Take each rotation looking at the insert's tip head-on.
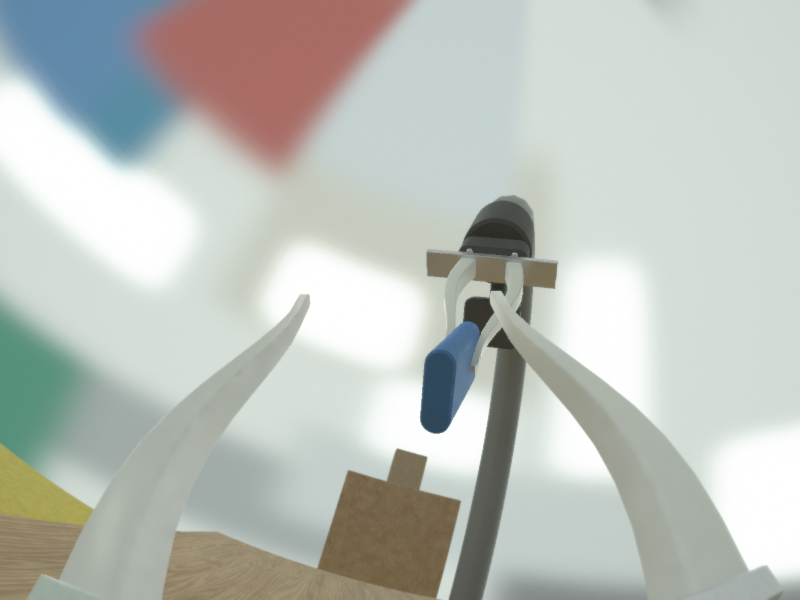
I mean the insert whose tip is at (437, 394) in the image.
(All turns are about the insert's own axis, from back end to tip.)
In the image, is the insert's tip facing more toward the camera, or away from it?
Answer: Toward
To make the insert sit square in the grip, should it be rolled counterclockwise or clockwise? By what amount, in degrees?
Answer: 0°
